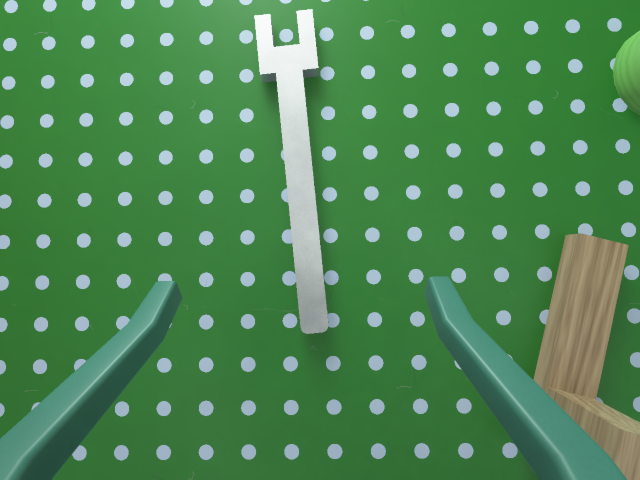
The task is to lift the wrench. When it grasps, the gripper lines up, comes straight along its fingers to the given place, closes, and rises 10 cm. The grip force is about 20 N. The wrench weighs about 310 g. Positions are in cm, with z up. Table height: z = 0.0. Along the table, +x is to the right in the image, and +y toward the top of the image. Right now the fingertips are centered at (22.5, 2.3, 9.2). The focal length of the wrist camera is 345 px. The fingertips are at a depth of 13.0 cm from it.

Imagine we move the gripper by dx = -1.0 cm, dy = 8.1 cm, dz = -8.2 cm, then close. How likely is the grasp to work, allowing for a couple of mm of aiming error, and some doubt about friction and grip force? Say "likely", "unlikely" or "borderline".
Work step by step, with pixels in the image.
Open fingertips: (223, 149) and (371, 145)
Their height above the table: 1.0 cm
Way in: clear.
The fingers overlap it by 0.4 cm from their tips.
Width at the pads: 1.7 cm
Once gripped, the pads press on it about 5° from head-on.
Weight: about 310 g
Center of mass: (298, 155)
The pads can hold that.
Answer: likely
